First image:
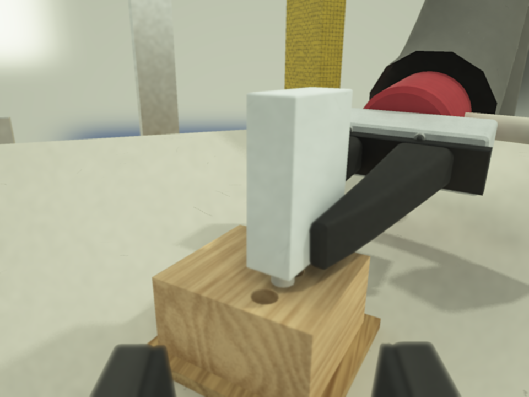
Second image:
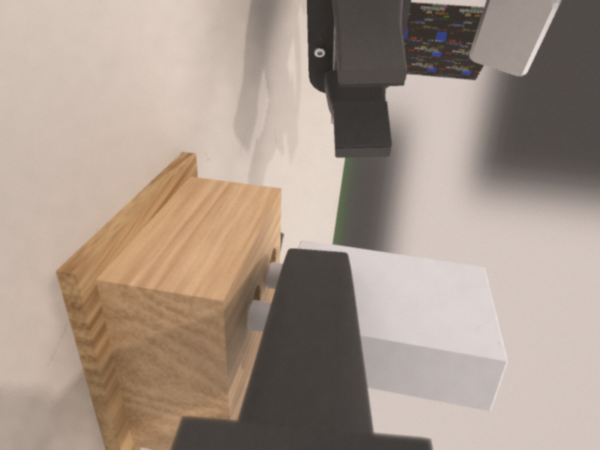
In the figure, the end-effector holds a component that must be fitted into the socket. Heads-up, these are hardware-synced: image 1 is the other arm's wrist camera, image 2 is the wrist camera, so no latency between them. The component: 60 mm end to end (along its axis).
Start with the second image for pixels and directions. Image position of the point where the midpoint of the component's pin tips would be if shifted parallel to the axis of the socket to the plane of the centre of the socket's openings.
(257, 292)

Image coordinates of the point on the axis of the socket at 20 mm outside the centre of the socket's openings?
(333, 290)

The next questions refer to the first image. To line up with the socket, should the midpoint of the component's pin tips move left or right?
Left

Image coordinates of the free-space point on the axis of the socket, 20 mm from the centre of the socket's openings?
(280, 226)

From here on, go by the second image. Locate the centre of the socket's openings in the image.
(265, 279)

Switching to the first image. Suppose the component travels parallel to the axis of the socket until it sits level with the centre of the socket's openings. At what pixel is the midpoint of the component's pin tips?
(296, 272)

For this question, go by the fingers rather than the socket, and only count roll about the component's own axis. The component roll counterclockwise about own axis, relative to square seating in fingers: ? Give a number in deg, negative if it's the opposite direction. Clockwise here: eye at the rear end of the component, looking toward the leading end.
0.0

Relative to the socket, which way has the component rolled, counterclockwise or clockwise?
Clockwise

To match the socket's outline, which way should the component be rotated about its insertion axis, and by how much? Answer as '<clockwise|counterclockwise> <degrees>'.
counterclockwise 3.2

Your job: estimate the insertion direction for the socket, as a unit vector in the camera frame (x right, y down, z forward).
[-0.01, 0.94, 0.33]

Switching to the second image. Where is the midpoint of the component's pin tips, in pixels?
(259, 293)

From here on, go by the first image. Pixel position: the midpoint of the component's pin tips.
(296, 271)

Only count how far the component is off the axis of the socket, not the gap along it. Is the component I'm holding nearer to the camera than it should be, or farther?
It's farther than it should be.

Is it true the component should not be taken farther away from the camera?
Yes

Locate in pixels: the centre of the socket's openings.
(279, 282)

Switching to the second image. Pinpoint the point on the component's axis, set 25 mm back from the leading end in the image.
(351, 308)

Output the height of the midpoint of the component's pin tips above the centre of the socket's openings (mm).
0.7

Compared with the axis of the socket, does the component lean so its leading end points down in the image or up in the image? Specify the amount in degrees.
0.3° up
